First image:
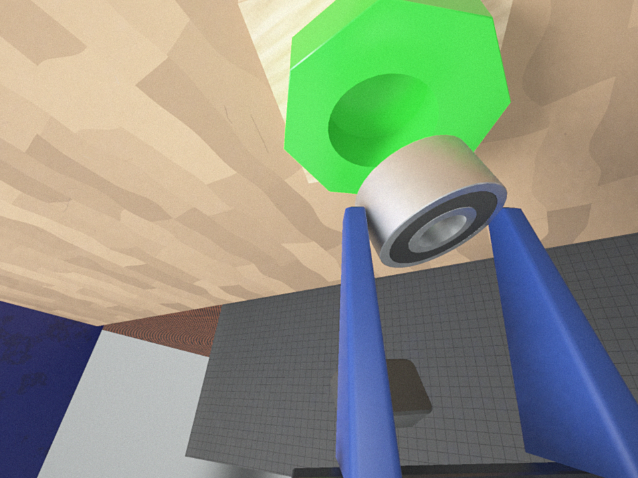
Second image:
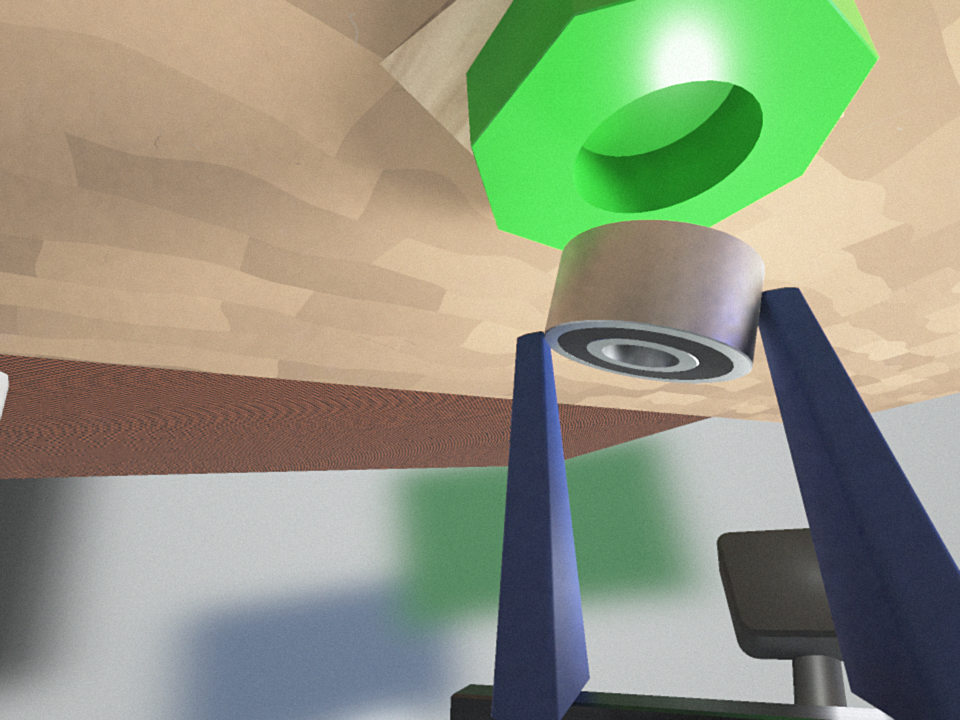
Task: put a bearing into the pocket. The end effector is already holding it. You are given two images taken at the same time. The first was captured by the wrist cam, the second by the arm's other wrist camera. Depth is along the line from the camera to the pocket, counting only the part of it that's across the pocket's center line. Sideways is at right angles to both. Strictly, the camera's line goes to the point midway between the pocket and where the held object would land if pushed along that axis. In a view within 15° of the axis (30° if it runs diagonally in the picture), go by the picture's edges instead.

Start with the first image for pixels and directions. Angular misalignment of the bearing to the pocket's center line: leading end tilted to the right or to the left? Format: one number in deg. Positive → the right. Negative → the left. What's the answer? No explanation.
-17
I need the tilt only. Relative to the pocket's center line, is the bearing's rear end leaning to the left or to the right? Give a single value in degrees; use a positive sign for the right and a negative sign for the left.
17
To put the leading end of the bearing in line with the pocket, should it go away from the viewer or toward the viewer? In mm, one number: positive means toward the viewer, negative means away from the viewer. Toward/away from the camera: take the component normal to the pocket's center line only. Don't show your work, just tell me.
4.3
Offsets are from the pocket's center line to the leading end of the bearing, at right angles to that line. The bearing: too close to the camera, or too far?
Too far
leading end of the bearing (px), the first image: (410, 186)
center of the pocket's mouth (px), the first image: (382, 127)
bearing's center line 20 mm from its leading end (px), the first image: (439, 227)
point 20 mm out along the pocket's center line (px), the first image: (388, 160)
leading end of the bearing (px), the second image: (654, 270)
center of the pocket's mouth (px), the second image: (662, 158)
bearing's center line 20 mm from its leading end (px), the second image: (641, 348)
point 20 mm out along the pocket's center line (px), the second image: (676, 223)
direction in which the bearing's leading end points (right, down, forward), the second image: [0.24, -0.95, 0.19]
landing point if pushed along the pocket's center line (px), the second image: (633, 162)
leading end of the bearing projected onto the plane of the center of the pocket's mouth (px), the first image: (397, 130)
